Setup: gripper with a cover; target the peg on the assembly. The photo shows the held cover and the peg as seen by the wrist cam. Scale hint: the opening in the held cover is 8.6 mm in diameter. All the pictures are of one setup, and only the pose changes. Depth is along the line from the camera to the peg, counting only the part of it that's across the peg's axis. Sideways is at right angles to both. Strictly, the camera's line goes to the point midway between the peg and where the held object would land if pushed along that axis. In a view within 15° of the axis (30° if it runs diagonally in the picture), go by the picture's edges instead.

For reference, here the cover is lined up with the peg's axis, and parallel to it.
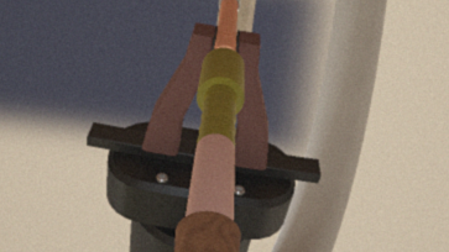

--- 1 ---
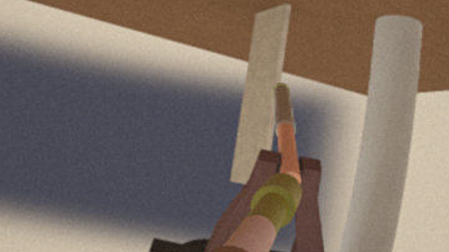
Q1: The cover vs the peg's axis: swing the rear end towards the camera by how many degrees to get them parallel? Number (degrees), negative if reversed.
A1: -14

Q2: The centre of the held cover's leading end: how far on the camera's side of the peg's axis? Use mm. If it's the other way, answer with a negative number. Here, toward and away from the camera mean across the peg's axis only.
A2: 1.6

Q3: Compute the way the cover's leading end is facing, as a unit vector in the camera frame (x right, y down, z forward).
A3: [0.19, 0.02, 0.98]

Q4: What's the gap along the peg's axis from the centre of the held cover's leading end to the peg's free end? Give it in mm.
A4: 12.7 mm

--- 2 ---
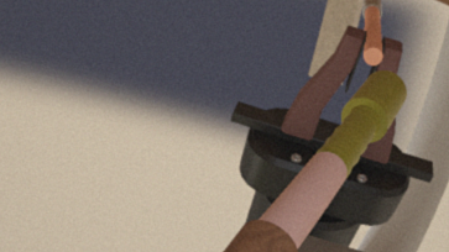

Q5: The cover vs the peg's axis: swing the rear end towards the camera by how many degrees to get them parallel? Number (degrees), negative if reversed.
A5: -3

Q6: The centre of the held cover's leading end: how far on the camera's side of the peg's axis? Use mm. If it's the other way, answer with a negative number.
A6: 6.5

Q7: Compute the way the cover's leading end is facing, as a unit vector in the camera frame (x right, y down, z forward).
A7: [0.49, -0.34, 0.80]

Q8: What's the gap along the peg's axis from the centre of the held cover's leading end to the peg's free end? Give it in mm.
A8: 47.5 mm

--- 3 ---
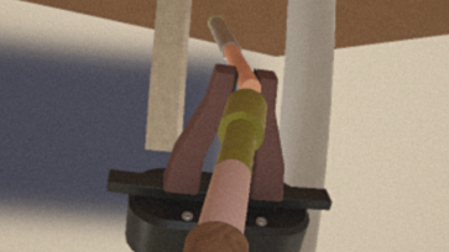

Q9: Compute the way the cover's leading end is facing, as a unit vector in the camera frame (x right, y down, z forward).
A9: [0.07, -0.28, 0.96]

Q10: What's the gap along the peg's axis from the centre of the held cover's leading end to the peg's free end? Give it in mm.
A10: 20.4 mm

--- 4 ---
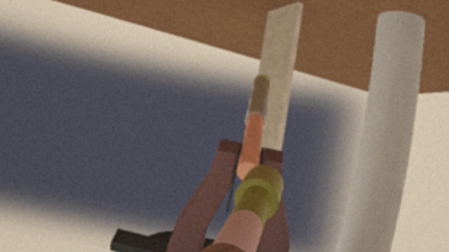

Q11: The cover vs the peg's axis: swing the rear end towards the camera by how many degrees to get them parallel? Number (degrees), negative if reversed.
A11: -12

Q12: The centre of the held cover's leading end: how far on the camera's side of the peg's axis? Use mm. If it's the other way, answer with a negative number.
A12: -2.2

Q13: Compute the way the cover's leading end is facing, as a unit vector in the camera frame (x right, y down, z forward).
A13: [0.13, -0.01, 0.99]

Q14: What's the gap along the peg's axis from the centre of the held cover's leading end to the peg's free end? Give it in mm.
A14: 4.5 mm

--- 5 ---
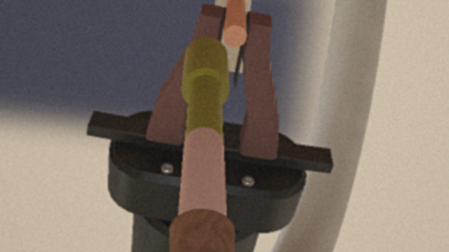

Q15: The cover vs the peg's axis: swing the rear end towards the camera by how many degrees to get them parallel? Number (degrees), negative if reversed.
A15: 2

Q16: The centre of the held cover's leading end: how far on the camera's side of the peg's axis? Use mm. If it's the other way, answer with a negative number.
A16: -7.3

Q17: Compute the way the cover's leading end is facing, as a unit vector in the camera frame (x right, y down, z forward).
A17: [-0.06, -0.45, 0.89]

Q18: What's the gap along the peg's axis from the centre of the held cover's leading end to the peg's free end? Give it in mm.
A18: 2.9 mm
